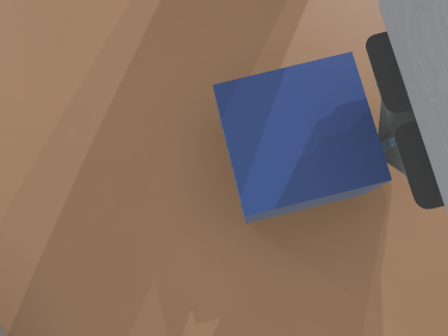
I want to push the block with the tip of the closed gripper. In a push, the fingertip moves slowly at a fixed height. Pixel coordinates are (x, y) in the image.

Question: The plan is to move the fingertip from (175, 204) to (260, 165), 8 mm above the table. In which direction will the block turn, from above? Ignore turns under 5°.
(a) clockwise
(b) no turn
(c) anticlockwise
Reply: b

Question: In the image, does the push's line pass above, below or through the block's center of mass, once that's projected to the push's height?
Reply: Through it

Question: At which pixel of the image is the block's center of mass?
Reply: (294, 144)
